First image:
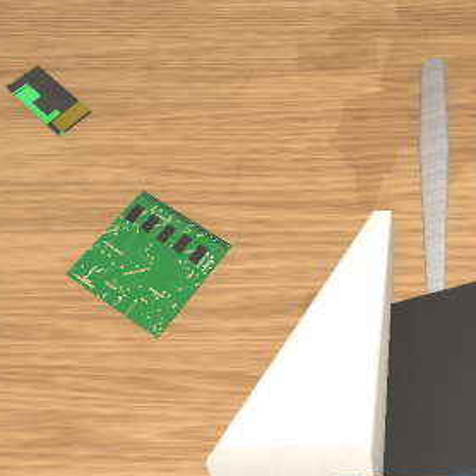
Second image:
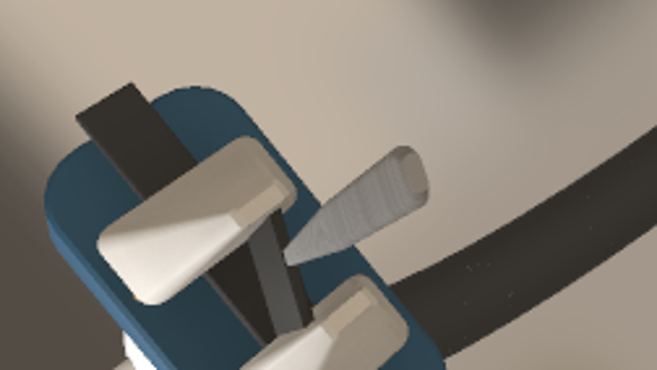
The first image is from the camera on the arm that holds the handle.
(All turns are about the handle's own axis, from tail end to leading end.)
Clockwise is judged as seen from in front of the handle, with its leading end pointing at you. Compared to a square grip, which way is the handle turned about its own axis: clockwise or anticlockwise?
clockwise
